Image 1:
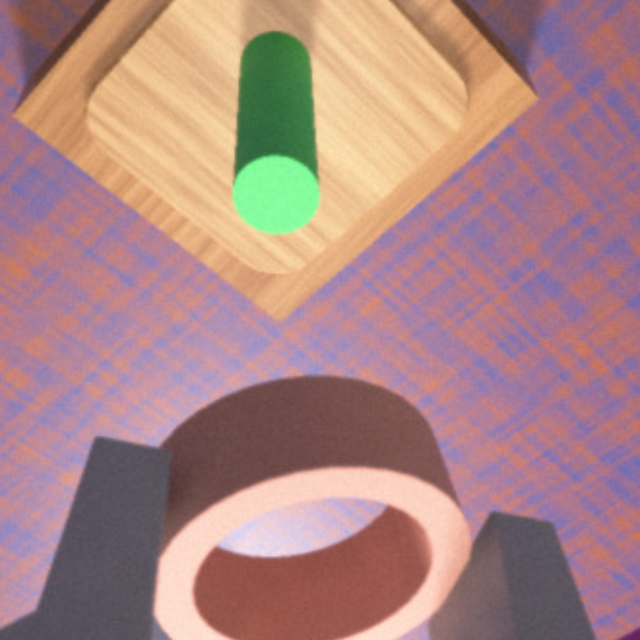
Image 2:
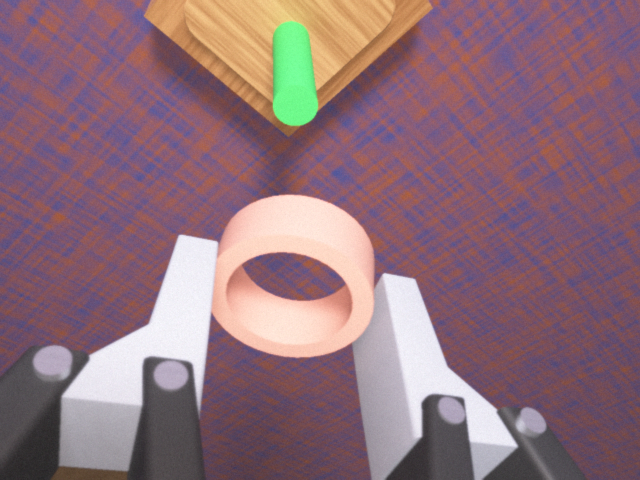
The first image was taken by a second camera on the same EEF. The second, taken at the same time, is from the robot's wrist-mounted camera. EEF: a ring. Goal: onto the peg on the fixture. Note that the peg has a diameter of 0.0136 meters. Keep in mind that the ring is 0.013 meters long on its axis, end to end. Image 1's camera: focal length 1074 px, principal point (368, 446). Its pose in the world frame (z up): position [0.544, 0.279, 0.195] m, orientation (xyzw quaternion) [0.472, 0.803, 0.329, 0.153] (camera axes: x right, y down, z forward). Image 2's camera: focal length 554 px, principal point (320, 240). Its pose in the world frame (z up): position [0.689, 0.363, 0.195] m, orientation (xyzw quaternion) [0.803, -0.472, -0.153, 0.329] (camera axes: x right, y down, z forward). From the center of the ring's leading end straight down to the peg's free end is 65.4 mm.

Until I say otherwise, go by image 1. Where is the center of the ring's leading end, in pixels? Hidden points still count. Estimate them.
(293, 485)

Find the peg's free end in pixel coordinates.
(276, 196)

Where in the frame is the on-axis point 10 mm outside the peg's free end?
(276, 229)

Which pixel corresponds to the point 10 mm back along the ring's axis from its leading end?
(309, 555)

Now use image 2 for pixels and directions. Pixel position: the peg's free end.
(295, 105)

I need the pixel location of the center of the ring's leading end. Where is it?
(297, 258)

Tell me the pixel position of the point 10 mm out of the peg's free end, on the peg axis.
(296, 123)

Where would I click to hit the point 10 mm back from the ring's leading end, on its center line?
(290, 290)

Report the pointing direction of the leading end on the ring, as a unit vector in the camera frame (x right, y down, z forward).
[0.09, -0.61, 0.79]

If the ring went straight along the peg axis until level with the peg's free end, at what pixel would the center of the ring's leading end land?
(289, 108)

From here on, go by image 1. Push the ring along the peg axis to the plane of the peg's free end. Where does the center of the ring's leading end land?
(287, 191)

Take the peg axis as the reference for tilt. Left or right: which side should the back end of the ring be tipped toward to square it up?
Left

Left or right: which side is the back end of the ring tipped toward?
Right

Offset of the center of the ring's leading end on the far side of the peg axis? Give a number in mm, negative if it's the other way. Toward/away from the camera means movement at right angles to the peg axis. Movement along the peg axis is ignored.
-0.8

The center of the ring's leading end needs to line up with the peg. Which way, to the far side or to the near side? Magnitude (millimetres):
Far side, 0.8 mm

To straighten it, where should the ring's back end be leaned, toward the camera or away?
It should be leaned toward the camera.
